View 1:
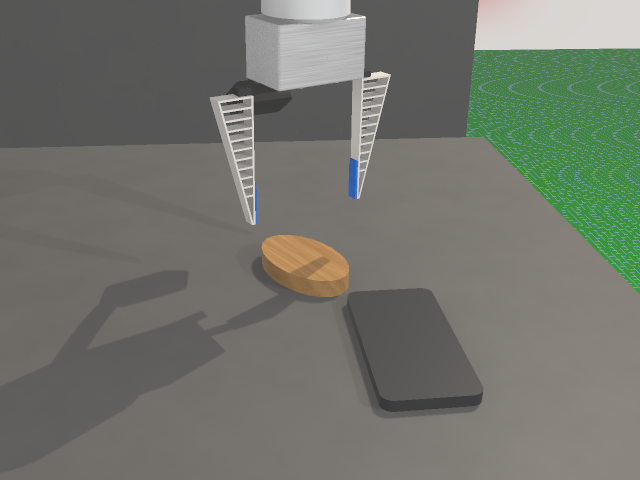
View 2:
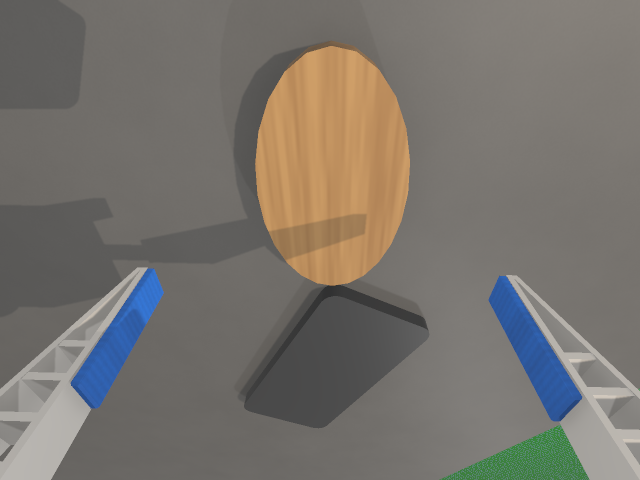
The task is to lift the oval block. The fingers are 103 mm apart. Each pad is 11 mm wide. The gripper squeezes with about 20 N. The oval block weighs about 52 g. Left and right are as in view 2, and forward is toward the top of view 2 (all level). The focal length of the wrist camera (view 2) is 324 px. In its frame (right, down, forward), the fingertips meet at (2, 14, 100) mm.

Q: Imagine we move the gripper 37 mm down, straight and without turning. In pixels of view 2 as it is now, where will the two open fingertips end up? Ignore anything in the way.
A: (198, 216) and (455, 221)

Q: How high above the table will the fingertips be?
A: 29 mm

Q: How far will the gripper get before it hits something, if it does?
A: All the way
